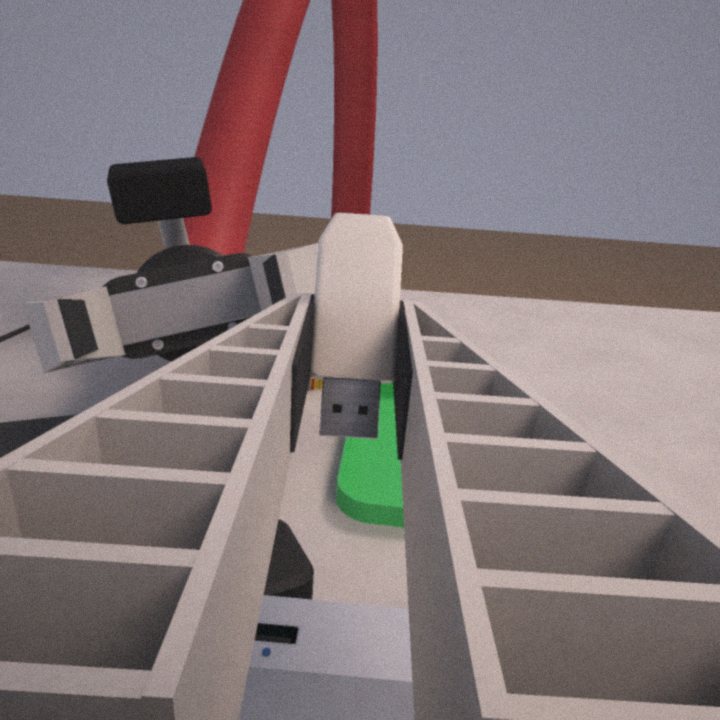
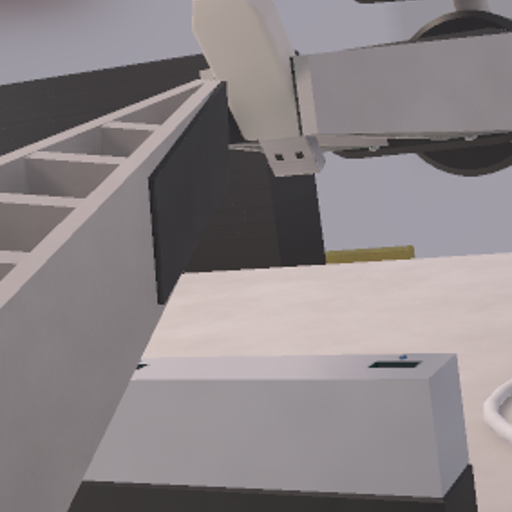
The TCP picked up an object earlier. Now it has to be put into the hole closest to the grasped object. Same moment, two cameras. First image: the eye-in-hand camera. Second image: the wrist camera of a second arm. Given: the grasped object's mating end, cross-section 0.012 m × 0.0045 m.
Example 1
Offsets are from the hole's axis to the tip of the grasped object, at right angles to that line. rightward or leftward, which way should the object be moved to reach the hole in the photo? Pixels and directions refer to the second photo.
rightward
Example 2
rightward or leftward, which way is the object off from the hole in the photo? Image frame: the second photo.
leftward
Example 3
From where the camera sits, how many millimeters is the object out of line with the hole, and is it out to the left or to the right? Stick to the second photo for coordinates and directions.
16 mm, to the left
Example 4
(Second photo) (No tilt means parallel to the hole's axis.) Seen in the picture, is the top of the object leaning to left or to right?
left
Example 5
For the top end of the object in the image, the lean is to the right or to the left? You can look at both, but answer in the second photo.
left
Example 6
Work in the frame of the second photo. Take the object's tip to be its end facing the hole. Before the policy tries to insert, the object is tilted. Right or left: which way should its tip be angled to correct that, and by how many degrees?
Left, 13 degrees
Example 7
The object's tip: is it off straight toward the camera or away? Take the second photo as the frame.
Away, by 30°.
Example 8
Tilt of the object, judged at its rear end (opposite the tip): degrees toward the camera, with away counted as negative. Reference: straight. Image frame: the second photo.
30°
